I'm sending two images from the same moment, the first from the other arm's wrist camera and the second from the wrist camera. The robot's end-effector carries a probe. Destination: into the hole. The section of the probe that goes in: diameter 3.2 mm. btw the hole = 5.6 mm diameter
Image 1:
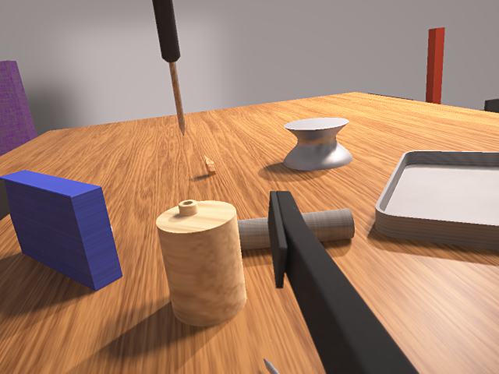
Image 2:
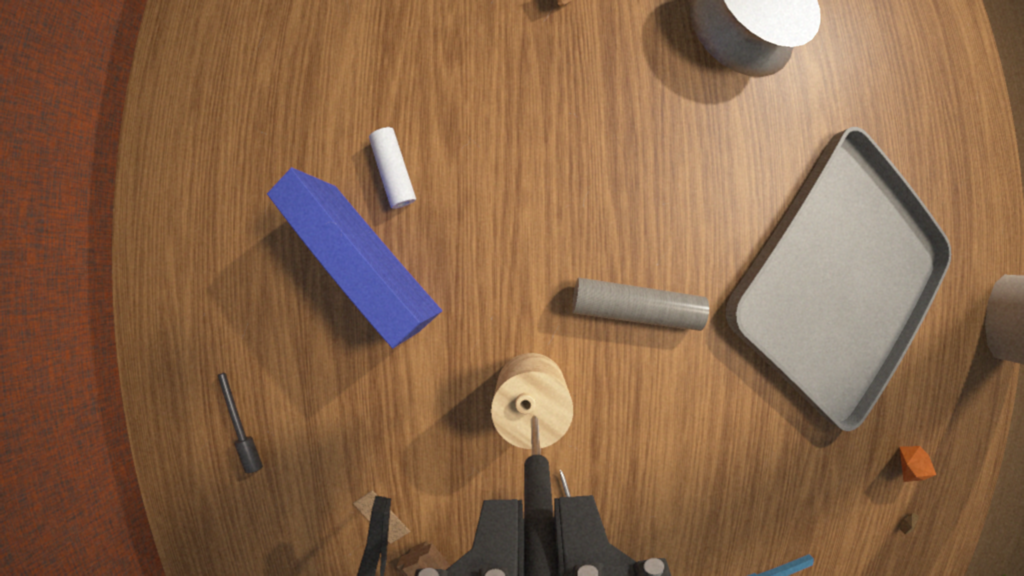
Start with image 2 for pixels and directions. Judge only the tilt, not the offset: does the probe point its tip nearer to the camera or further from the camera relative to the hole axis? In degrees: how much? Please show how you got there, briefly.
Tip at [534, 414]
50 mm back along its center line: [537, 485]
If it were straight, that would be at [537, 463]
The difference has a component of 22.5 px further from the camera
At about 2.85 px/mm, that's 22.5 / 2.85 = 7.9 mm
Its tail end leans asin(7.9 / 50) = 9° that way, so its tip points nearer to the camera
Answer: 9° nearer
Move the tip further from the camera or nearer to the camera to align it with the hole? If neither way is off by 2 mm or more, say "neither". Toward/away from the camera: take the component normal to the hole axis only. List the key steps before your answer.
Image 2: tip at [534, 414], hole at [525, 405]
Image 1: tip at [183, 135], hole at [187, 203]
Let g be the gap along the axis, d the offset away from image 2's camera, and s the offset to the right in image 2
s ≈ 3.7 mm
In image 2 it looks 4.1 mm out along the axis: 0.29 g + 0.96 d - 0.03 s = 4.1
In image 1 it looks 33.5 mm out along the axis: 0.94 g - 0.34 d + 0.01 s = 33.5
Solving: g = 33.5 mm, d = -5.7 mm
Answer: further
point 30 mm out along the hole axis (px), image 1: [178, 145]
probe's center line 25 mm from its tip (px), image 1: [175, 85]
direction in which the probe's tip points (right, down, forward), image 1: [0.07, 0.88, 0.46]
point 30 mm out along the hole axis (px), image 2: [525, 425]
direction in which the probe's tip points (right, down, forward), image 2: [0.02, -0.20, 0.98]
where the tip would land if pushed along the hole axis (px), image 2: [532, 393]
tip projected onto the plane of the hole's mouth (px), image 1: [193, 198]
